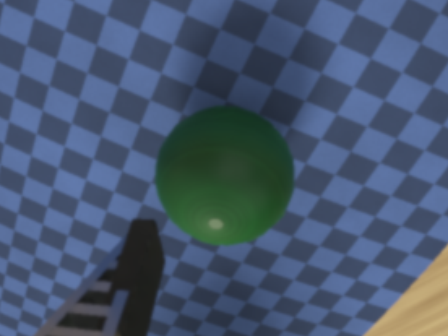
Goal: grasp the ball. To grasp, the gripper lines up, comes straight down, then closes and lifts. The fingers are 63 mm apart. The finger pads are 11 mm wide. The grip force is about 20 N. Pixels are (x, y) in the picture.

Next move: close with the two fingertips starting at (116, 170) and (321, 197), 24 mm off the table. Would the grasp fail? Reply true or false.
false
